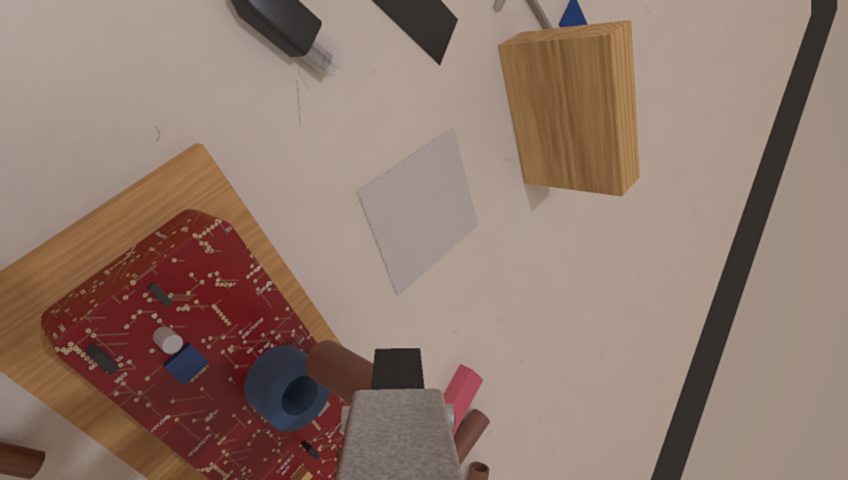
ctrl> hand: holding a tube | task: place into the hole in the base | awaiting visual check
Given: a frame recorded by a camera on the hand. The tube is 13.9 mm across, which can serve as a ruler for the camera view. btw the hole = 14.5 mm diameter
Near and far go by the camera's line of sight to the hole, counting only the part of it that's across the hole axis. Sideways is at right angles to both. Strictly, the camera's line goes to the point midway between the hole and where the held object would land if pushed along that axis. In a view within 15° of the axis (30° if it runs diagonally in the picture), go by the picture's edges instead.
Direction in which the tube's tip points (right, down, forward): [-0.71, -0.19, 0.68]
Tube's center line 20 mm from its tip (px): [360, 382]
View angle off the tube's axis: 42°
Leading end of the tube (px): [323, 359]
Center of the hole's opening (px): [300, 395]
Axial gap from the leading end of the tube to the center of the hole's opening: 8 mm
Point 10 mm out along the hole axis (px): [316, 407]
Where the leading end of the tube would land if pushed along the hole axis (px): [310, 351]
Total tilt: 0°
